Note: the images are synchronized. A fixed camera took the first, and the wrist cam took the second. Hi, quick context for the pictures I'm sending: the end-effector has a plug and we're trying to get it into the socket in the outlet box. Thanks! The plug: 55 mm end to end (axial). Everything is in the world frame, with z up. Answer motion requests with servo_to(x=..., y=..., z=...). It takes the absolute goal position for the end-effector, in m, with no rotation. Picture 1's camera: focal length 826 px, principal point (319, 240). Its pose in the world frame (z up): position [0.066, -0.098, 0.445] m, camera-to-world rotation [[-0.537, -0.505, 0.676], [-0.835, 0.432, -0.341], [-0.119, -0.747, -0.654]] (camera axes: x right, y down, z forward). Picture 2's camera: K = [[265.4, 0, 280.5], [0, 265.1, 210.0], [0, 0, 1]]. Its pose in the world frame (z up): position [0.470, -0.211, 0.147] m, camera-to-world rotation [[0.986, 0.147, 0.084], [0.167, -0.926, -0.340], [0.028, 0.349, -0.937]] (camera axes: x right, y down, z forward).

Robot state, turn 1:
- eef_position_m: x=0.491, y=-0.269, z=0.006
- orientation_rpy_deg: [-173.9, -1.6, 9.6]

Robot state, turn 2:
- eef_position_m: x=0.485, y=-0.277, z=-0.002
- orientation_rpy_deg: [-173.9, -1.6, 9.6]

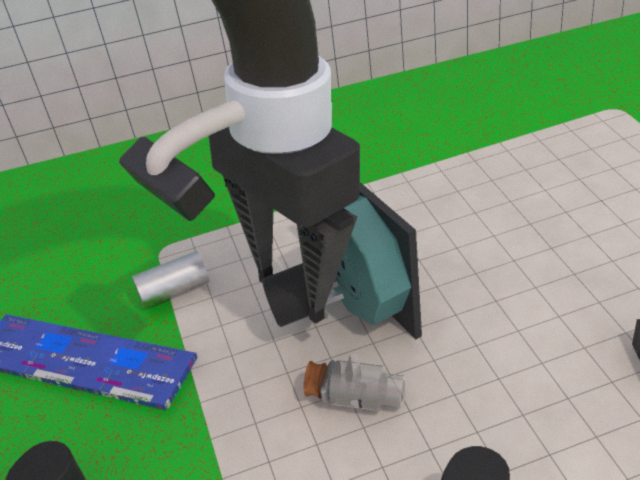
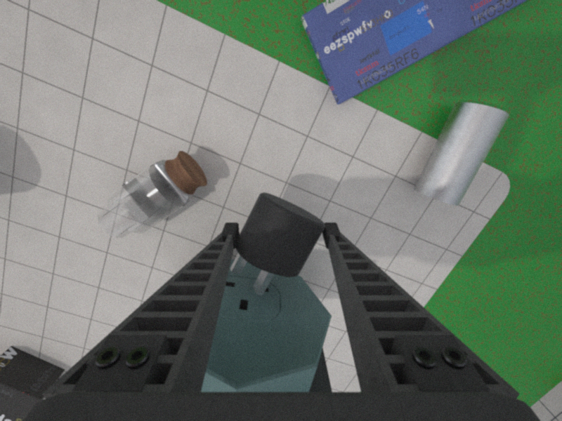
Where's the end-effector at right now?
x=0.485, y=-0.277, z=-0.002
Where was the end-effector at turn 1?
x=0.491, y=-0.269, z=0.006
